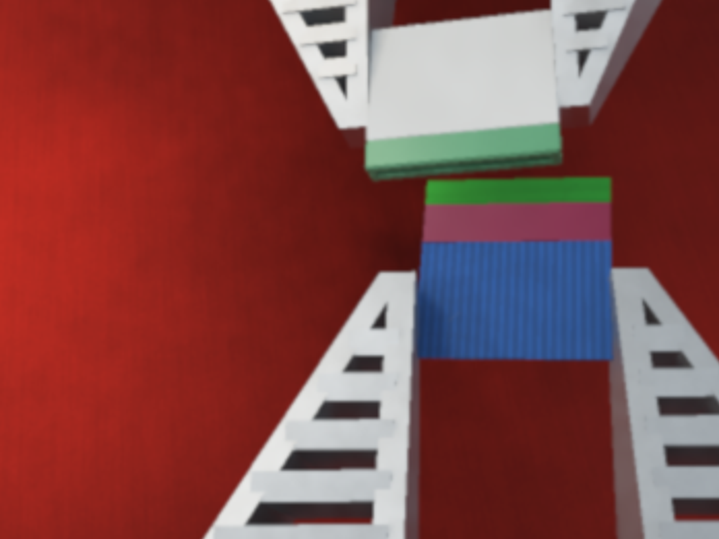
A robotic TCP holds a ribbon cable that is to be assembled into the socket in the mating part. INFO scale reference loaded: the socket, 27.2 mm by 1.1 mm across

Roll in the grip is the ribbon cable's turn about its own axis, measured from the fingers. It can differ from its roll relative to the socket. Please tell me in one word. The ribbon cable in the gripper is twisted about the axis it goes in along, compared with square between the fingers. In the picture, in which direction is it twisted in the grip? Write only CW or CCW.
CCW

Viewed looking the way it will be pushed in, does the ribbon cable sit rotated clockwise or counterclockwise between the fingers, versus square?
counterclockwise

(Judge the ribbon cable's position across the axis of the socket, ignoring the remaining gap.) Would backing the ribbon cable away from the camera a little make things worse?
No

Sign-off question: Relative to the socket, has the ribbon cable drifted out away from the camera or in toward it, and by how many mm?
In toward the camera, 5 mm

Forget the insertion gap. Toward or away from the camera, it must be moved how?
Away from the camera

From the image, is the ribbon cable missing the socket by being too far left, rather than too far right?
No

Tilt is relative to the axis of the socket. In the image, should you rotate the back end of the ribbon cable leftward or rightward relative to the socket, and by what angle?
Rightward, 3.3°
